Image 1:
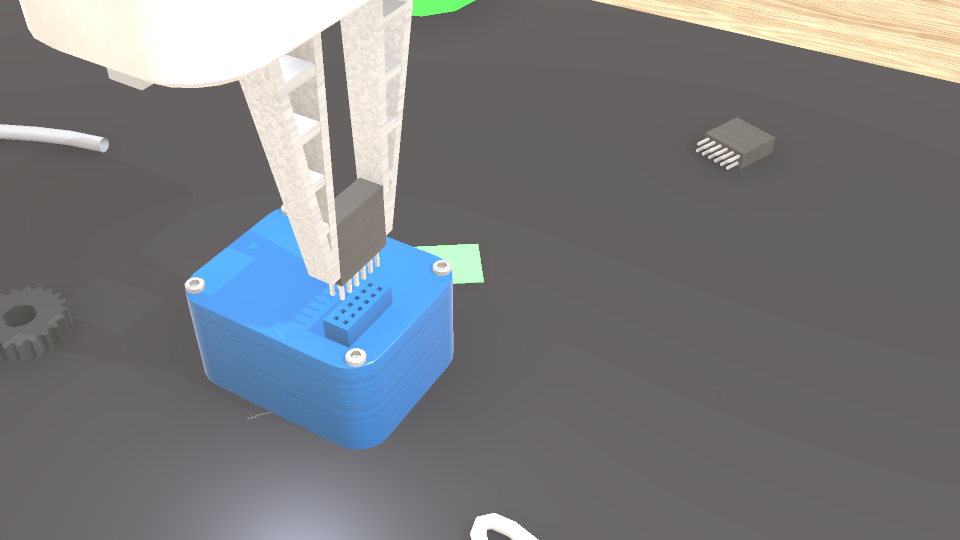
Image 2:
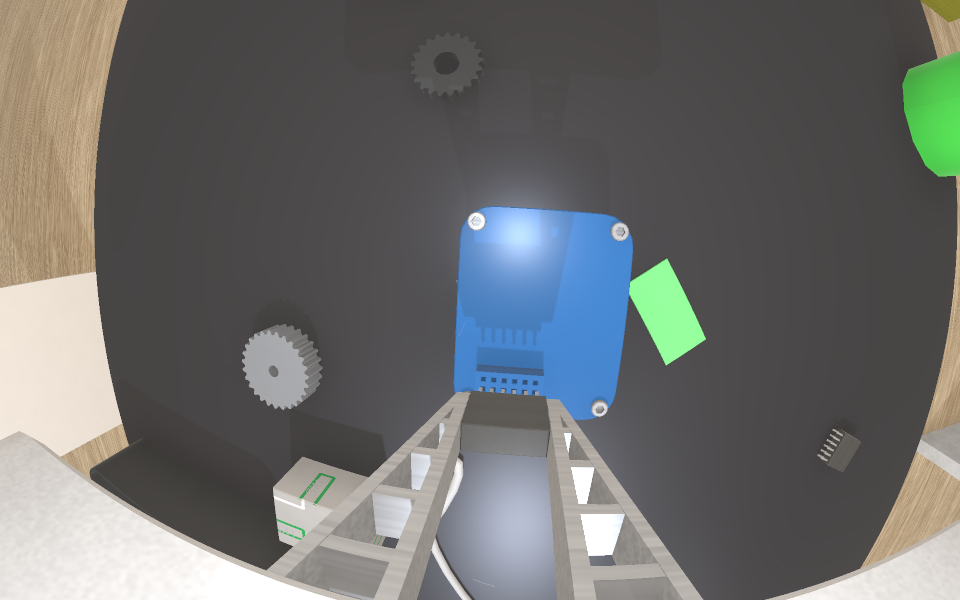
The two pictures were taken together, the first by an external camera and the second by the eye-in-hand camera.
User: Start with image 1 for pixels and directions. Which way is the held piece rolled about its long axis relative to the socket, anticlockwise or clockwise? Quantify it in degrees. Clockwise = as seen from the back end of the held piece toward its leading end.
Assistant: 0°
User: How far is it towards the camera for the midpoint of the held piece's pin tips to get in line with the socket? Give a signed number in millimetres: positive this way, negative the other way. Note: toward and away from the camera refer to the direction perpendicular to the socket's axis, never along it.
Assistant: 0.1
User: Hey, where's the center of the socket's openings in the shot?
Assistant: x=357, y=302
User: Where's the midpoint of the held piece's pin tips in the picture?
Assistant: x=355, y=279
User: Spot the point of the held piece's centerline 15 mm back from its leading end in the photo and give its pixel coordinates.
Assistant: x=351, y=240
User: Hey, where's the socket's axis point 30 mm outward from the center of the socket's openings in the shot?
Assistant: x=350, y=223
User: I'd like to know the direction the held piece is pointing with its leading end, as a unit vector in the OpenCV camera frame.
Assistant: [-0.01, 0.77, 0.64]
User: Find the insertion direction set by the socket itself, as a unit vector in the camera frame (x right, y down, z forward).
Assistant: [-0.01, 0.77, 0.64]
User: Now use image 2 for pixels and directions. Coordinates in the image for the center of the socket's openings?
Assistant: x=509, y=386
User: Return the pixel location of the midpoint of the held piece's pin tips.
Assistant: x=508, y=396
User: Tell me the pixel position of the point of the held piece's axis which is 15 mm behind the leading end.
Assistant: x=506, y=417
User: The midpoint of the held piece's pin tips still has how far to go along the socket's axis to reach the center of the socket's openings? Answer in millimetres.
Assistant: 9.1 mm
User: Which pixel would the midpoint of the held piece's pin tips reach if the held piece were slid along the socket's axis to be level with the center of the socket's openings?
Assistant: x=509, y=385
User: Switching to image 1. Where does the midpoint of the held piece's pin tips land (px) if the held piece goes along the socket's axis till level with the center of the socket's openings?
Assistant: x=357, y=302
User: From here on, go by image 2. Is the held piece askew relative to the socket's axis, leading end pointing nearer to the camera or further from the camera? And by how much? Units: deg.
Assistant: 0°
